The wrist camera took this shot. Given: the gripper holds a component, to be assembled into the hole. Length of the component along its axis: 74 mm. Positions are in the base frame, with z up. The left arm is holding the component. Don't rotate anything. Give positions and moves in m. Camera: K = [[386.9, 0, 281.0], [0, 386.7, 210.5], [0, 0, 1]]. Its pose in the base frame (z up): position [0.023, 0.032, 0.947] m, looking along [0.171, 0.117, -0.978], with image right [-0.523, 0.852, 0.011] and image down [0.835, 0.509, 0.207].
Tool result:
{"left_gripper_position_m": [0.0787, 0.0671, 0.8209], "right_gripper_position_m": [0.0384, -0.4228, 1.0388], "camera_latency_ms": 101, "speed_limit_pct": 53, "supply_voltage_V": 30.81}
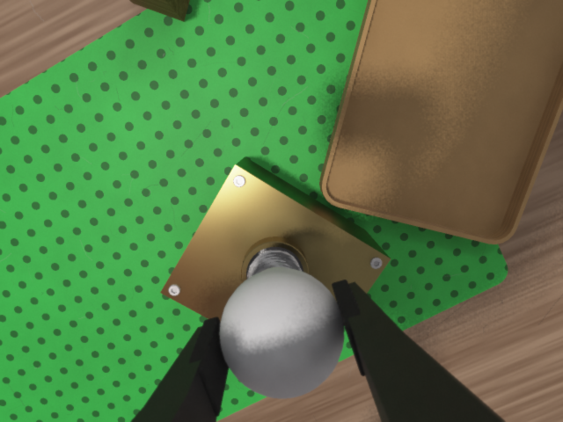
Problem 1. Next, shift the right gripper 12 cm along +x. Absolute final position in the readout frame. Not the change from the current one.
[0.1584, -0.4228, 1.0388]
